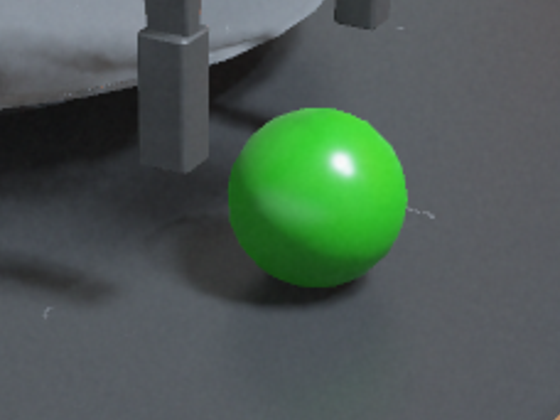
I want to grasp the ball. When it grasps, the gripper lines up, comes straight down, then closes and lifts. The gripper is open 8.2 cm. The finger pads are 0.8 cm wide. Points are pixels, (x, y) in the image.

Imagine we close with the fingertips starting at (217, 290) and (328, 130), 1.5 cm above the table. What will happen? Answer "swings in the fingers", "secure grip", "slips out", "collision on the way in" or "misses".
secure grip
